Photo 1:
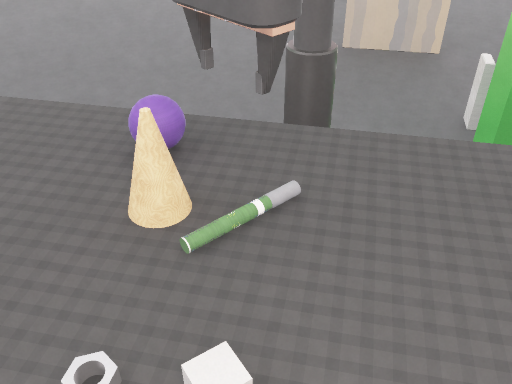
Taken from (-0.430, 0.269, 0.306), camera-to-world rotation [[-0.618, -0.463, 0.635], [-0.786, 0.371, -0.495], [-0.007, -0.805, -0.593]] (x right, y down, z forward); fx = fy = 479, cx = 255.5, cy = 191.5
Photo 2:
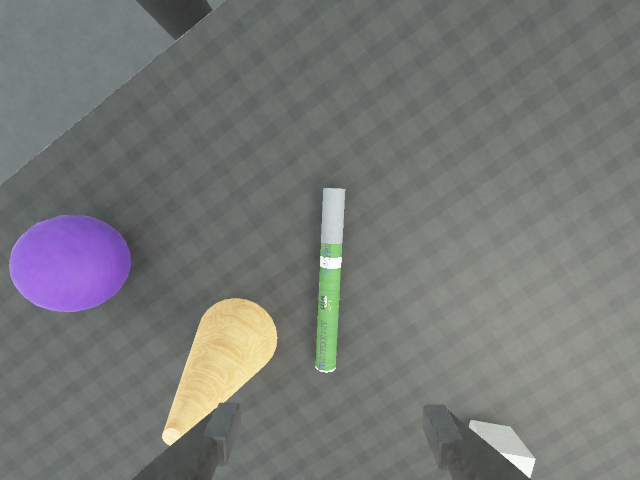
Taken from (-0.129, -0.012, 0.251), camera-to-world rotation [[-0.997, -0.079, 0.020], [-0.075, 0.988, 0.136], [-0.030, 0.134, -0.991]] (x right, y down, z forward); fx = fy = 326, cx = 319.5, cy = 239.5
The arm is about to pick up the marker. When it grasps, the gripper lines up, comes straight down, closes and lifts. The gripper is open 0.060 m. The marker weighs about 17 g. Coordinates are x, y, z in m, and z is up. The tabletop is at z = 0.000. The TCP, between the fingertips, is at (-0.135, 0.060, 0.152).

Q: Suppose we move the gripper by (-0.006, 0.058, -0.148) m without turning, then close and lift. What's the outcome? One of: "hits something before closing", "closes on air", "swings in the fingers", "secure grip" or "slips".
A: secure grip

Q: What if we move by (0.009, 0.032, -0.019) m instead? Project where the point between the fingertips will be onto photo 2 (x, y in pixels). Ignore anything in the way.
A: (301, 454)

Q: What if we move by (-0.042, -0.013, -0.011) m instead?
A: (450, 370)

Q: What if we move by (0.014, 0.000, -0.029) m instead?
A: (296, 366)

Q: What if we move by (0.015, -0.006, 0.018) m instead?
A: (280, 435)

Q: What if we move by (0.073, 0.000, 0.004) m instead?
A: (106, 404)

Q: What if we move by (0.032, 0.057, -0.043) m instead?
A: (256, 457)
